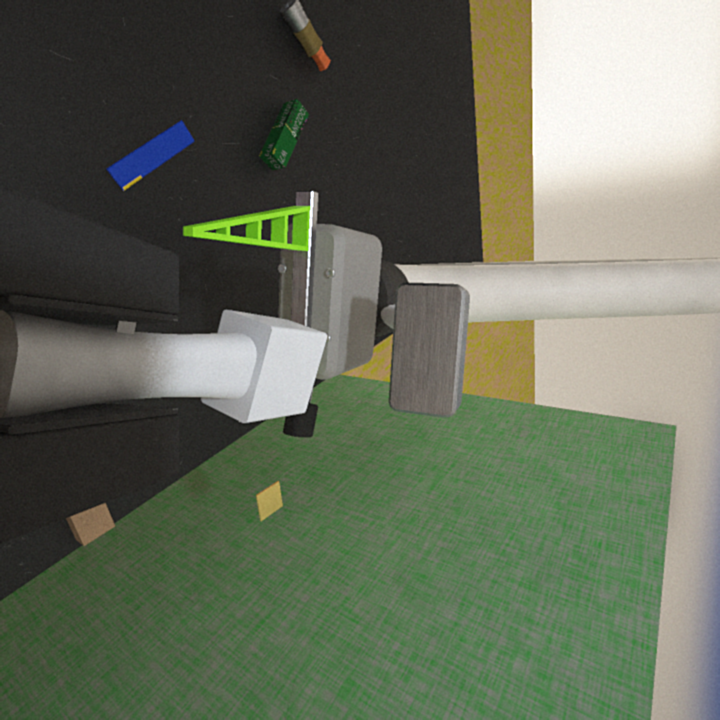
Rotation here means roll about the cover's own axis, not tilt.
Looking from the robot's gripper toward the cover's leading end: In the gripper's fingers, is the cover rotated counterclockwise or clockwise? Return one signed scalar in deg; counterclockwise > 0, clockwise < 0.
-19

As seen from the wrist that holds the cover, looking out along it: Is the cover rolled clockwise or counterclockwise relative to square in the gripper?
Clockwise

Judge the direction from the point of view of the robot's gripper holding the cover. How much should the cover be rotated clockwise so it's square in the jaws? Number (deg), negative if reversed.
-19
